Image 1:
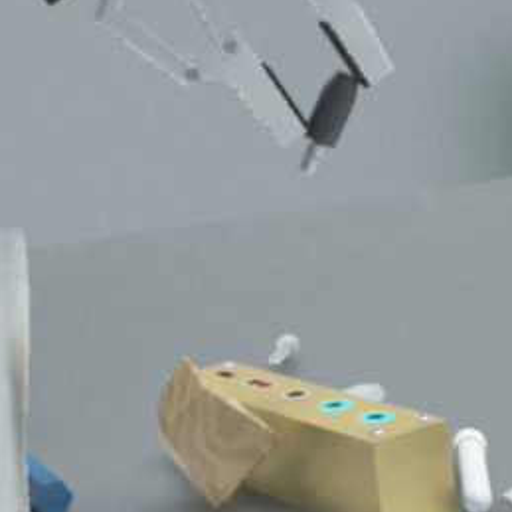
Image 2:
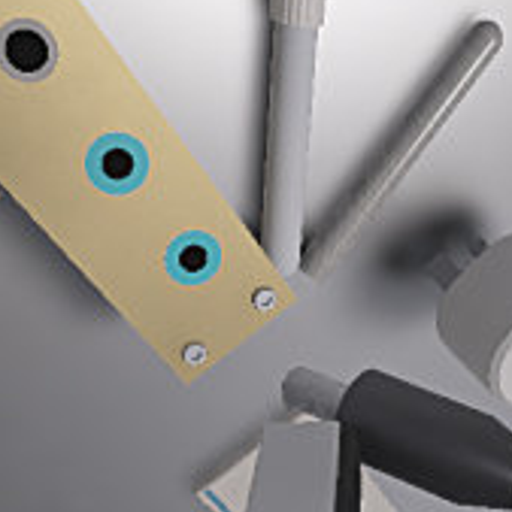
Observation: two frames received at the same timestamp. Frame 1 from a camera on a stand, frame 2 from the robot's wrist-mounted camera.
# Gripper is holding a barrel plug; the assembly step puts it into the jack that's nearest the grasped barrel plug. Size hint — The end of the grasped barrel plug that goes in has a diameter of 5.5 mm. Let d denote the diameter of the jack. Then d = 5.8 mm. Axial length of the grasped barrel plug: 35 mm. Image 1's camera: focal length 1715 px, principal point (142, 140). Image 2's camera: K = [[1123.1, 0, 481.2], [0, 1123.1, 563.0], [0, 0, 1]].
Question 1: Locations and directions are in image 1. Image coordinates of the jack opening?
(334, 405)
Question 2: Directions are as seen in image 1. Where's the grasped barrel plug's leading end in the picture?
(305, 171)
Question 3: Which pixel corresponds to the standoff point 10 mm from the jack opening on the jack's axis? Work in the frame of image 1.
(330, 376)
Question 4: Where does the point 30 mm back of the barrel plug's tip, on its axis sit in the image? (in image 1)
(341, 88)
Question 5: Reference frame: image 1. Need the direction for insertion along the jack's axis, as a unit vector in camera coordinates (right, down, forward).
[0.13, 0.99, 0.10]
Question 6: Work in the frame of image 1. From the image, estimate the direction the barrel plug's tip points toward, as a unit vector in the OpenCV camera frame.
[-0.39, 0.91, 0.12]
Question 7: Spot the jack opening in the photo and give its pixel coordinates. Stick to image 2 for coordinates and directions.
(117, 164)
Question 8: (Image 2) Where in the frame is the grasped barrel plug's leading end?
(290, 384)
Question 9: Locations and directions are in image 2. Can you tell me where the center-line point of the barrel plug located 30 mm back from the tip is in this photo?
(488, 466)
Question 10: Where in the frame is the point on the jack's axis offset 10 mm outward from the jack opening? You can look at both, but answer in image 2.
(134, 186)
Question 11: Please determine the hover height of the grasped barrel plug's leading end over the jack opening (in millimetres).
79.2 mm
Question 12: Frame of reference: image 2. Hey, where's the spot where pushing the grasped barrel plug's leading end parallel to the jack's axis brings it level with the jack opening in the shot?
(116, 156)
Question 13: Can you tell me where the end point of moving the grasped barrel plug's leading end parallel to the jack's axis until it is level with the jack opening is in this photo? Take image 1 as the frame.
(333, 404)
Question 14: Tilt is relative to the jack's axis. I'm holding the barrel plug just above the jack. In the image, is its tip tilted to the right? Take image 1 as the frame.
No
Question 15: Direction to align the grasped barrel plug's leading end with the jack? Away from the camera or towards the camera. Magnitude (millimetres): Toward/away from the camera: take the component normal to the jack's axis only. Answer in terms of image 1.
towards, 1.3 mm
